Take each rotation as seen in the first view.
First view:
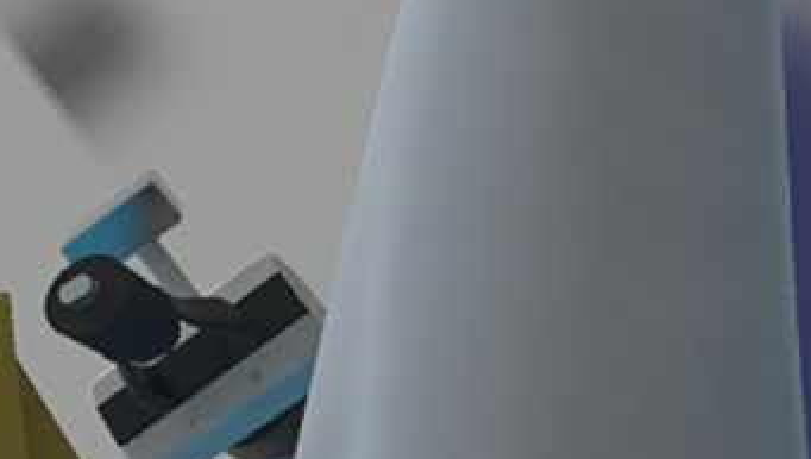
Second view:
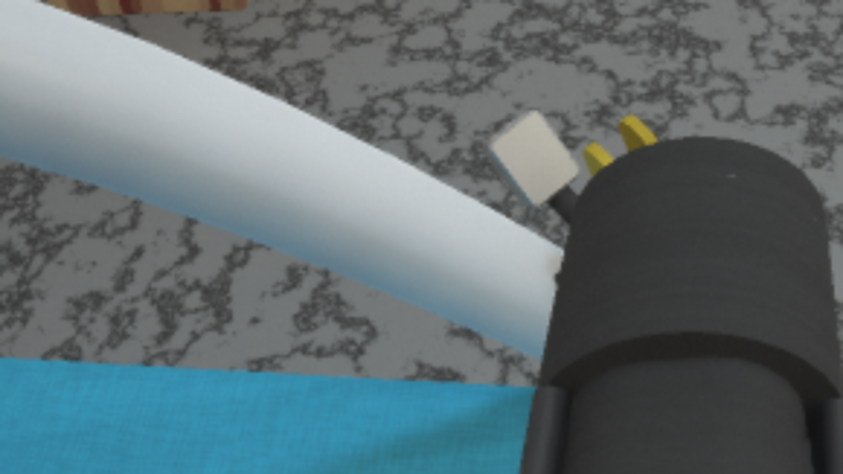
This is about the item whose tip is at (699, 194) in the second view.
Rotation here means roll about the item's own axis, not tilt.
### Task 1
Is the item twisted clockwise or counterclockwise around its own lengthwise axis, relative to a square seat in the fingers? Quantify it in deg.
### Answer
10 deg clockwise
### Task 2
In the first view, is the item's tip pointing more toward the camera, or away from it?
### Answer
toward
